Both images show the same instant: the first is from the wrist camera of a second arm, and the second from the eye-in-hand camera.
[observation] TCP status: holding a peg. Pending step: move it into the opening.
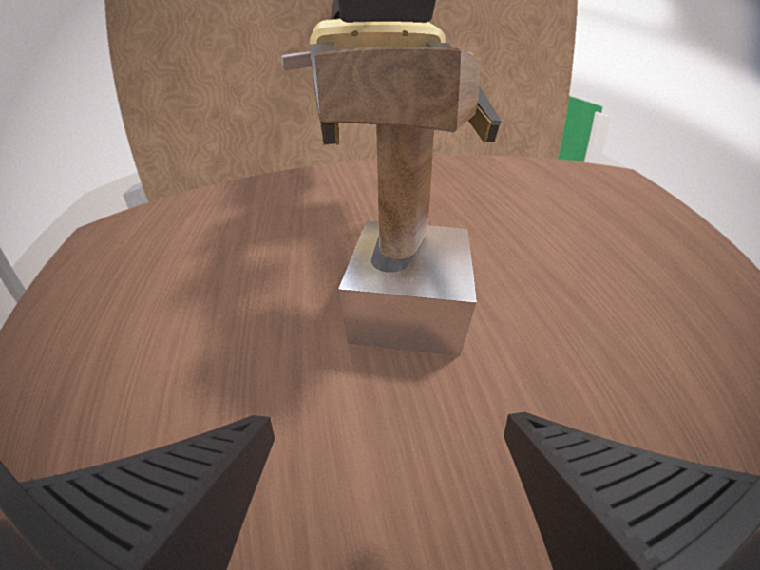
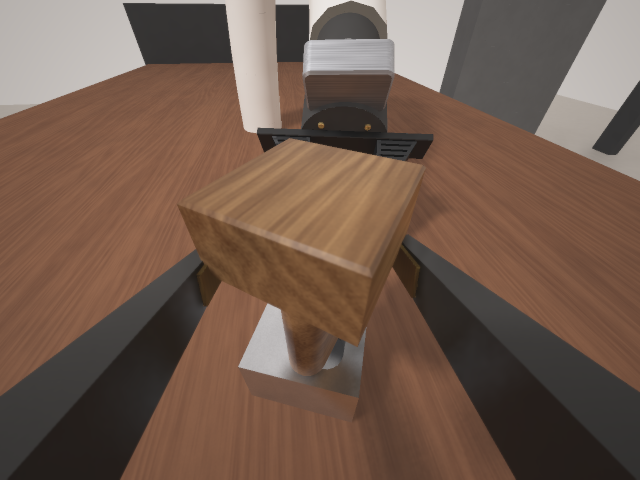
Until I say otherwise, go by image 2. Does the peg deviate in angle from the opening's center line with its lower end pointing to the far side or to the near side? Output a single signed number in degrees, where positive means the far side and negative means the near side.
0
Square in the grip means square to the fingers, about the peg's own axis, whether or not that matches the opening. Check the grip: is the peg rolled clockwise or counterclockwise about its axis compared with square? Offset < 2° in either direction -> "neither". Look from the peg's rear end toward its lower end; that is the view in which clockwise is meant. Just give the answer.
clockwise
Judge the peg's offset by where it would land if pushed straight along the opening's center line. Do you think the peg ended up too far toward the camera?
Yes
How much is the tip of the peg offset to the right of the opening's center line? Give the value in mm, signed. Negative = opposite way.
-6.0
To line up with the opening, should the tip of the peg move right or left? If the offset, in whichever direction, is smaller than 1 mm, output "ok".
right
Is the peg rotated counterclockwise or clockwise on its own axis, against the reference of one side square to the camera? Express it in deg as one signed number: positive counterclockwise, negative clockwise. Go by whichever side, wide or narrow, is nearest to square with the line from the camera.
-29
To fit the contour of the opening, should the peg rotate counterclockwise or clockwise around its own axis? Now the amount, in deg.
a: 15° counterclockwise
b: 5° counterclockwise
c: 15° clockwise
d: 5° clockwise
a
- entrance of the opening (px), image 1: (392, 249)
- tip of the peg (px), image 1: (404, 240)
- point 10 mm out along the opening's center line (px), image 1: (393, 231)
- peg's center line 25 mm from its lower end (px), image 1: (405, 193)
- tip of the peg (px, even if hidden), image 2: (316, 341)
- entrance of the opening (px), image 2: (329, 333)
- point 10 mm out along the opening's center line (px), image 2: (329, 323)
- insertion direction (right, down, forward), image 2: [0.00, 0.76, 0.66]
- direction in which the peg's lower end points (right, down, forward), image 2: [0.00, 0.75, 0.66]
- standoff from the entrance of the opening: 1.8 mm
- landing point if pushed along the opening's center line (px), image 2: (316, 343)
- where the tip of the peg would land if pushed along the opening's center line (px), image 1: (404, 243)
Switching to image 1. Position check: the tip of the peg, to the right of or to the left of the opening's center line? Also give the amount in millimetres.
5.4 mm right
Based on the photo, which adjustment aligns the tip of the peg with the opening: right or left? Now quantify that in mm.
5.4 mm left
